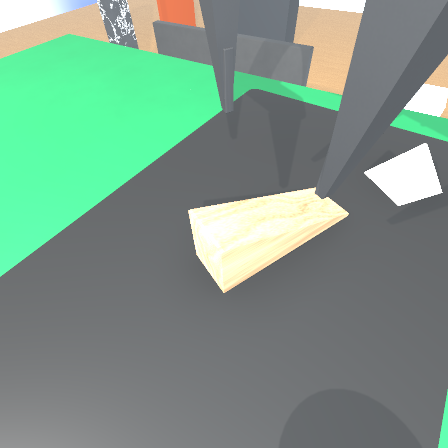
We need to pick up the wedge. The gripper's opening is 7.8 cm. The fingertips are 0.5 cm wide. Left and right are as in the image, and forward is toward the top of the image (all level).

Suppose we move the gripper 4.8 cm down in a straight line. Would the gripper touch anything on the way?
No
